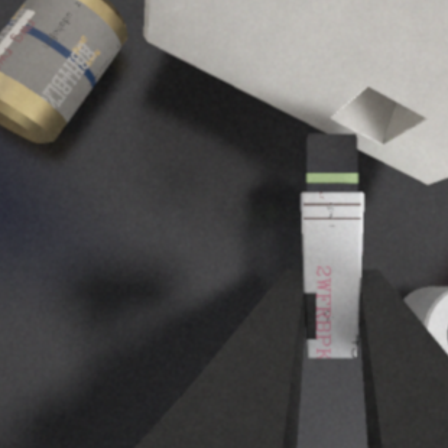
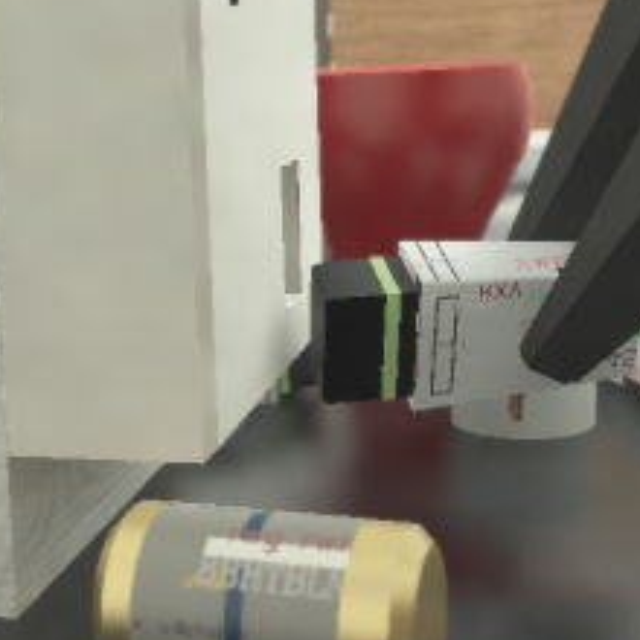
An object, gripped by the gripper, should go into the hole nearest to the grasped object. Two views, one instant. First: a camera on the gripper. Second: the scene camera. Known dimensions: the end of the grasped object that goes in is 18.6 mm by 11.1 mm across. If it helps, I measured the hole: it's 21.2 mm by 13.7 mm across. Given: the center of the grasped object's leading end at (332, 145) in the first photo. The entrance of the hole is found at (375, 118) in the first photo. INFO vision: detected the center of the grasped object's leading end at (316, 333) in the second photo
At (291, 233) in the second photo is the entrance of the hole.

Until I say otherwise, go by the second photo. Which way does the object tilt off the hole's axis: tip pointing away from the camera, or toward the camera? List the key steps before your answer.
If it were straight, the object would be seen about 80° from end-on
It's seen about 100° from end-on
Its back end leans 100 - 80 = 20° away from the camera, so its tip points toward the camera
Answer: toward

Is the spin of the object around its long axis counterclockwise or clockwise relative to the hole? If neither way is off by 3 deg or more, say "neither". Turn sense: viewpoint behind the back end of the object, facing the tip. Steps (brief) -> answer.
Across its tip, its midline runs from (315, 382) to (317, 283)
Matched to the hole, that would run from (319, 390) to (313, 277)
So it's rolled about 20° counterclockwise
Answer: counterclockwise

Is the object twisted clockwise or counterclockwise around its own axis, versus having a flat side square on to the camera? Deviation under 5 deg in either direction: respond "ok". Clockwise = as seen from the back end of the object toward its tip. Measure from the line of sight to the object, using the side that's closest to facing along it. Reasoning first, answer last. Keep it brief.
Across its tip, its midline runs from (315, 382) to (317, 283)
Square to the camera, that would run from (322, 391) to (311, 276)
So it's rolled about 32° counterclockwise
Answer: counterclockwise

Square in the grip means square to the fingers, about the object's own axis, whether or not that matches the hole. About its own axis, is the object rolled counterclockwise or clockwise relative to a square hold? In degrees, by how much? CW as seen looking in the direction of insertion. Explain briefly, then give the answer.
Across its tip, its midline runs from (315, 382) to (317, 283)
Square in the fingers, that would run from (315, 382) to (317, 283)
So it's rolled about 0°
Answer: 0 deg
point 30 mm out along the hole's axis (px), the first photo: (327, 245)
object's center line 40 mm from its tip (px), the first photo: (332, 314)
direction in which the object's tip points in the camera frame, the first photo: [0.00, -0.99, 0.15]
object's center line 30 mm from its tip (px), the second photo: (508, 317)
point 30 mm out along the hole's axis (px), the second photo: (491, 231)
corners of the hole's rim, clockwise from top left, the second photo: (280, 169), (297, 160), (302, 293), (285, 309)
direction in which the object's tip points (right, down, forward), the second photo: [-0.99, 0.08, -0.07]
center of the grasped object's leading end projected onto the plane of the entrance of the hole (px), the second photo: (291, 333)
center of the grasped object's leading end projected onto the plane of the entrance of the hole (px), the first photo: (338, 130)
